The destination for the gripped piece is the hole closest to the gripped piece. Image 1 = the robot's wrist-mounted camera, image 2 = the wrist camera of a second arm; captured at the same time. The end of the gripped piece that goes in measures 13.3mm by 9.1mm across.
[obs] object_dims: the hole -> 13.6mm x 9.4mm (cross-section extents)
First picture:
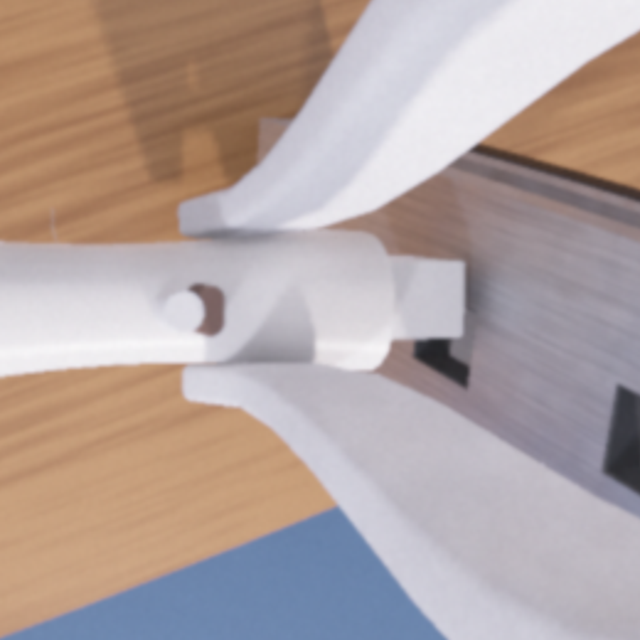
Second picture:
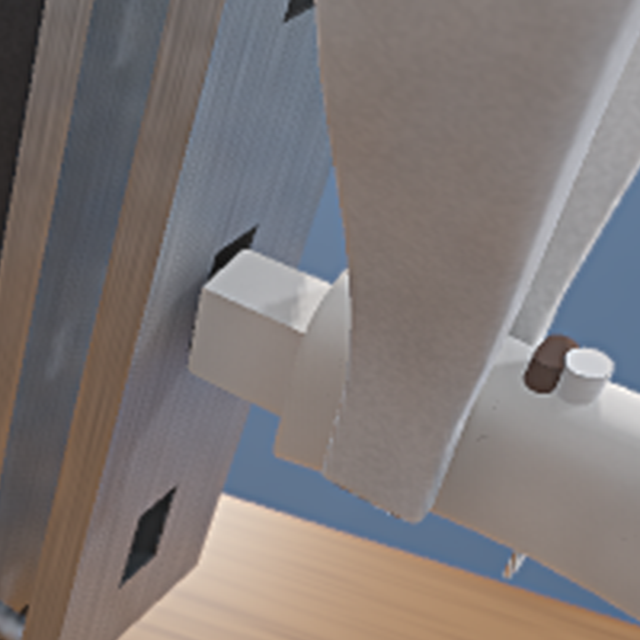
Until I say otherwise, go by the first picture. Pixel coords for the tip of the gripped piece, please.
(436, 294)
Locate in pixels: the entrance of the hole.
(443, 336)
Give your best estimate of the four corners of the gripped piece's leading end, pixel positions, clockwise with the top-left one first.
(411, 257), (464, 263), (462, 334), (410, 324)
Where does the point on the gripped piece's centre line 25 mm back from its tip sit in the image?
(256, 298)
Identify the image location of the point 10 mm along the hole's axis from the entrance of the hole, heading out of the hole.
(375, 338)
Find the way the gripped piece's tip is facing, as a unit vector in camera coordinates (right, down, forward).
[0.96, -0.04, 0.27]
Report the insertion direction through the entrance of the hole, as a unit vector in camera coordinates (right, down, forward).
[0.96, -0.04, 0.26]
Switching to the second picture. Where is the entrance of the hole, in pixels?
(222, 288)
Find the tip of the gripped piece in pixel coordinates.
(214, 310)
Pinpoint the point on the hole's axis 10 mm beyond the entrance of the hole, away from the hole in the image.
(295, 322)
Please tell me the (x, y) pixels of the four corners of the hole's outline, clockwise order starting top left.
(216, 254), (255, 227), (227, 319), (189, 348)
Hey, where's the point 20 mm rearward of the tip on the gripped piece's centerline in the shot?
(369, 381)
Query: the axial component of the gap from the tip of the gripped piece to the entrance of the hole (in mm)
2.0
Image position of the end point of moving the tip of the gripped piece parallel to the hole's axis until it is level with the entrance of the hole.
(199, 303)
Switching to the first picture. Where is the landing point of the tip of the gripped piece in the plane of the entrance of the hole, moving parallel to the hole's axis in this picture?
(450, 294)
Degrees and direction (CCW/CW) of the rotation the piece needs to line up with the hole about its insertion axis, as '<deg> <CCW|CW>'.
10 CW
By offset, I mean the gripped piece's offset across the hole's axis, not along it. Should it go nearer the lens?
No
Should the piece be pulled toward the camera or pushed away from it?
pushed
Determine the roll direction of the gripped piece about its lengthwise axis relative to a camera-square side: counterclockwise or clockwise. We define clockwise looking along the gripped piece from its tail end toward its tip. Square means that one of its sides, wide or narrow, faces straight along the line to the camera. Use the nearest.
Clockwise
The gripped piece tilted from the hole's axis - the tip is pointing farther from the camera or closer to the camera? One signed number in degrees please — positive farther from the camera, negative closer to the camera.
1
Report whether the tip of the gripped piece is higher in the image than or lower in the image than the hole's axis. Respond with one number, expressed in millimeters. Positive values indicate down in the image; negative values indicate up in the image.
-5.2
